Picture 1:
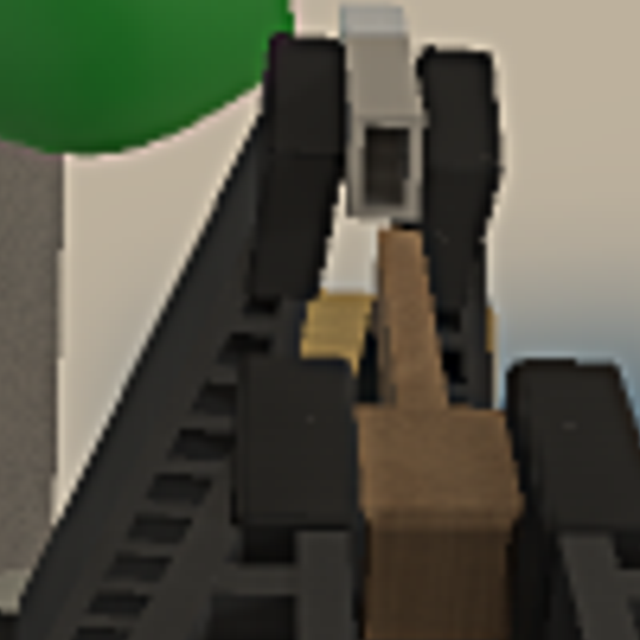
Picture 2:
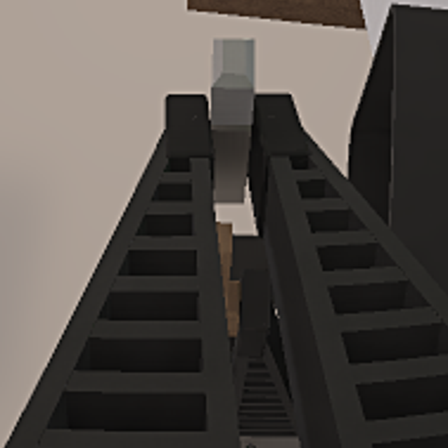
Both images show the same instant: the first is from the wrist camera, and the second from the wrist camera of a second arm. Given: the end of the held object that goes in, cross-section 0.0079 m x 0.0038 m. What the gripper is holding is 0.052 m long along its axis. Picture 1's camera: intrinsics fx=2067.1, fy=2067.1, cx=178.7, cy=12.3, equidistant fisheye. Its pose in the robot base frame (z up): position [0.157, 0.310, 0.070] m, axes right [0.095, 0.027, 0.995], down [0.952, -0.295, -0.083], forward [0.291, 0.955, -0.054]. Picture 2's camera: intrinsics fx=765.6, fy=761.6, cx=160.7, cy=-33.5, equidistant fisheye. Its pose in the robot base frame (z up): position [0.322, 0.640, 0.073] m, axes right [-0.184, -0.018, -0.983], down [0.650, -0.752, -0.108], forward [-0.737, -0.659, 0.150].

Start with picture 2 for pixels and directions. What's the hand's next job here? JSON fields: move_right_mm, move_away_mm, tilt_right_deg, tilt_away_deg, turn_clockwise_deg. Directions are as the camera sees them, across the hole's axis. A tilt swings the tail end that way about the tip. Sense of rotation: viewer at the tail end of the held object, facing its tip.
{"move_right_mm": -0.2, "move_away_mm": 0.2, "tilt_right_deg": 0, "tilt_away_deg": 0, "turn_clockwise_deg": 0}

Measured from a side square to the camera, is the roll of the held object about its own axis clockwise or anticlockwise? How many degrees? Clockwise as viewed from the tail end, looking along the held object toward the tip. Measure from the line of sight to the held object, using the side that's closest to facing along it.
2 degrees clockwise

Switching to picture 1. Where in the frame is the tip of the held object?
(396, 269)

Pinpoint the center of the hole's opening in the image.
(385, 167)

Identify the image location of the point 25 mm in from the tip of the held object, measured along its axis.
(413, 399)

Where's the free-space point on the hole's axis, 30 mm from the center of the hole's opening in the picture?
(402, 293)

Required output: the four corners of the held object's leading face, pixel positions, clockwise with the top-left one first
(377, 228), (419, 229), (414, 309), (373, 308)

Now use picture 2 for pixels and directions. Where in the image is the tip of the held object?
(224, 236)

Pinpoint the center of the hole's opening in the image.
(226, 180)

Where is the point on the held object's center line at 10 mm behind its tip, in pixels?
(222, 255)

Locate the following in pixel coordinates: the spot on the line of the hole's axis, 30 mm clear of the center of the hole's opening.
(222, 246)

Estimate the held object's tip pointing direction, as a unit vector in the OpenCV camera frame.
[-0.03, -0.75, -0.66]

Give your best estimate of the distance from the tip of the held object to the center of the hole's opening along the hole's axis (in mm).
24.4

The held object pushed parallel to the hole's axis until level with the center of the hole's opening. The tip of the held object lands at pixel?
(227, 181)

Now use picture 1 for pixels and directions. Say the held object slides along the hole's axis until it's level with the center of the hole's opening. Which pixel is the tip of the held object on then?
(383, 169)
